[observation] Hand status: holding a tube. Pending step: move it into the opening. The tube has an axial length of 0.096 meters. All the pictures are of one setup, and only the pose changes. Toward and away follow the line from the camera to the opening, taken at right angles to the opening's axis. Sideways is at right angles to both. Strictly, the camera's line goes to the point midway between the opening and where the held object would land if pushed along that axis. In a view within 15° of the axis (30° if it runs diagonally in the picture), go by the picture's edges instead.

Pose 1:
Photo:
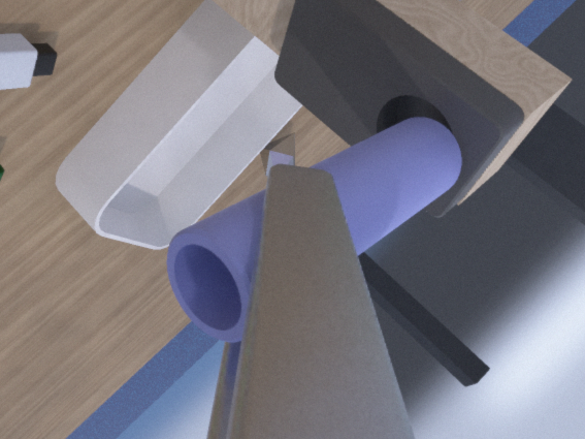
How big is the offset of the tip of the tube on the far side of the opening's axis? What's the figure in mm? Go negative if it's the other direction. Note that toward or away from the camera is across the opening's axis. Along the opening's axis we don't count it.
0

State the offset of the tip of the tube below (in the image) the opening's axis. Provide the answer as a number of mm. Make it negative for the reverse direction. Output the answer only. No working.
6

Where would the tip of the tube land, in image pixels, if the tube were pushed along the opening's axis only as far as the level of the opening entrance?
(426, 154)

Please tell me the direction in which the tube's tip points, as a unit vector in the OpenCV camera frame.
[0.65, -0.36, 0.67]

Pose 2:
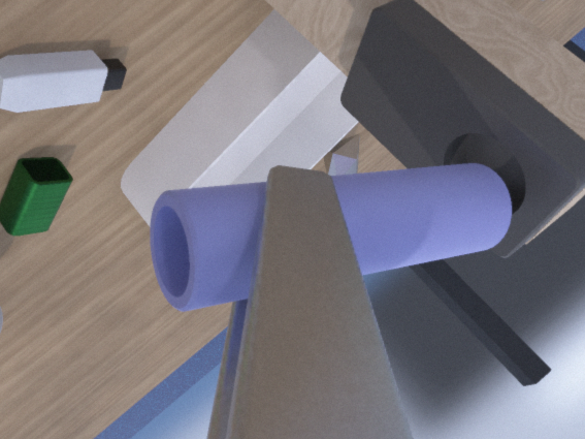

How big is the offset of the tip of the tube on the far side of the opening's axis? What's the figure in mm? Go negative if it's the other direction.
-1

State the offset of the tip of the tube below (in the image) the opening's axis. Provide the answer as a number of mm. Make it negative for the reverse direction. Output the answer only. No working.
6

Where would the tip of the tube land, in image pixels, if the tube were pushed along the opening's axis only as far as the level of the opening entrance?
(496, 190)

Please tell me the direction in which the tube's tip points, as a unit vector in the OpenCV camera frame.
[0.86, -0.11, 0.50]

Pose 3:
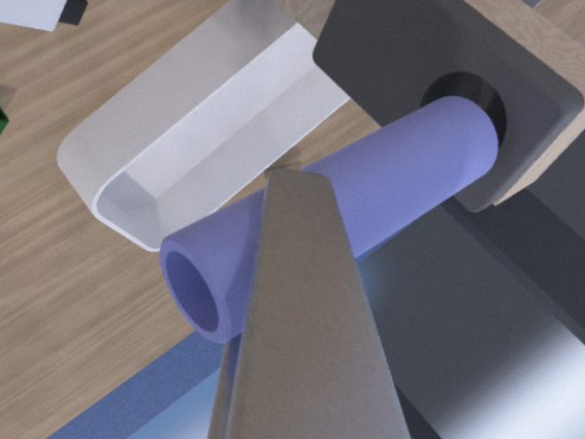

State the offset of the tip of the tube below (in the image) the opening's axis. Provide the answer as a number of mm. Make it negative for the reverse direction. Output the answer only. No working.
5

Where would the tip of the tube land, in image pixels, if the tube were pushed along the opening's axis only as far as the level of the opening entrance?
(465, 135)

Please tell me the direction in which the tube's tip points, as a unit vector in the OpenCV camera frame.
[0.76, -0.41, 0.50]

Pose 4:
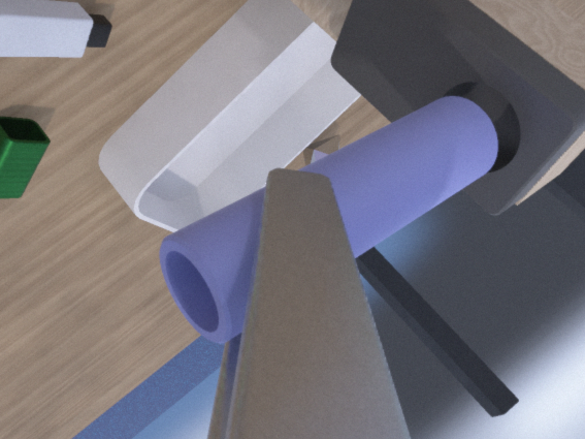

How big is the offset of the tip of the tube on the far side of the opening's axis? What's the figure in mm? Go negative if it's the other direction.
0

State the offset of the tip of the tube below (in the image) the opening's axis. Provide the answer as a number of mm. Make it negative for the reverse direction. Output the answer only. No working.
0

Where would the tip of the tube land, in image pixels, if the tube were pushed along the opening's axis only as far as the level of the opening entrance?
(475, 128)

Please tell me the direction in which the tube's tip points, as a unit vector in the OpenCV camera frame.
[0.76, -0.41, 0.50]

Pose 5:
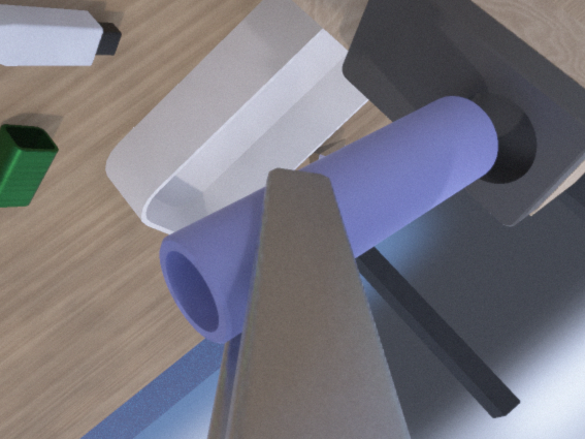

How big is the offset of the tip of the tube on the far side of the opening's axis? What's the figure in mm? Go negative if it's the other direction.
2

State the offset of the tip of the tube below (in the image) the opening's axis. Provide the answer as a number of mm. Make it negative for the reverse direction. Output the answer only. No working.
-5

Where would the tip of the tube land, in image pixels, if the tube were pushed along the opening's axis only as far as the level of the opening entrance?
(477, 127)

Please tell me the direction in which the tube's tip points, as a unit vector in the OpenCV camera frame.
[0.76, -0.41, 0.50]

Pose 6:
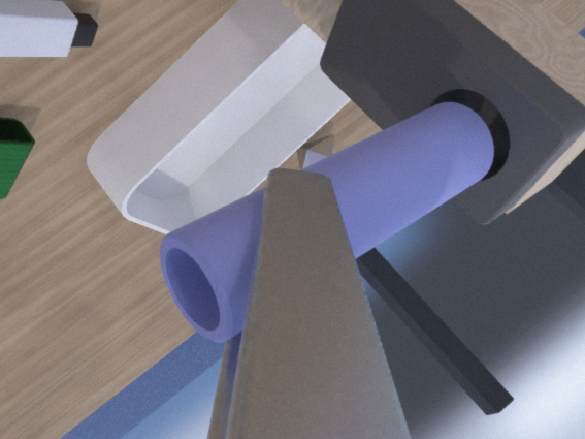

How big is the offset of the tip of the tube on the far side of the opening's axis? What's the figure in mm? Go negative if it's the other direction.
3

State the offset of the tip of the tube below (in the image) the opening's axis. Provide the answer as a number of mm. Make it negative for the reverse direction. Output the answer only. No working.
1

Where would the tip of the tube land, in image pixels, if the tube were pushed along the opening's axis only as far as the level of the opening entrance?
(459, 141)

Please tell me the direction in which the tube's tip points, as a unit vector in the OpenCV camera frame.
[0.76, -0.39, 0.53]

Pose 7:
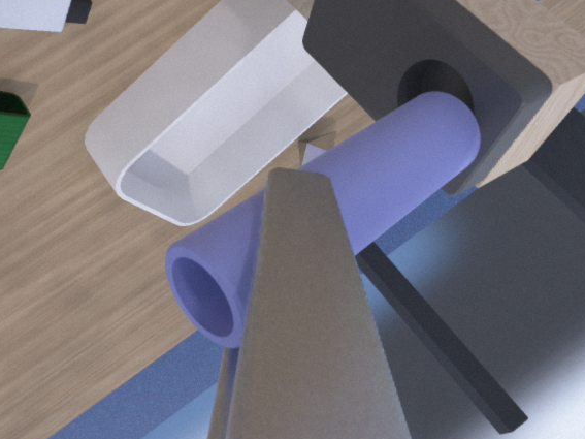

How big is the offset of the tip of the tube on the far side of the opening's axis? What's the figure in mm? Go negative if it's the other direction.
0

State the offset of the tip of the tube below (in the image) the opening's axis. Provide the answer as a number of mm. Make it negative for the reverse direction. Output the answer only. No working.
8

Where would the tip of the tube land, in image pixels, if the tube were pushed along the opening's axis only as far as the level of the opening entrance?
(443, 131)

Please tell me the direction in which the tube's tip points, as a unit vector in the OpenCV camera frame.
[0.70, -0.45, 0.56]

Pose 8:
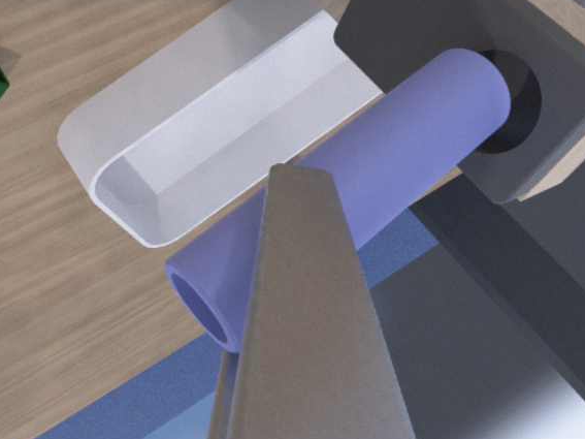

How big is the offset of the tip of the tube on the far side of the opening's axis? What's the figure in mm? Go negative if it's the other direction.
3

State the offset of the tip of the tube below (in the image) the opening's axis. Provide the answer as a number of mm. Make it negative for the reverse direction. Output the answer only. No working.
-4

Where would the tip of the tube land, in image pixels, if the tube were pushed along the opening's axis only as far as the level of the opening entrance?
(478, 89)

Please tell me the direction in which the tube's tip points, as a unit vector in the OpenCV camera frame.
[0.74, -0.58, 0.34]
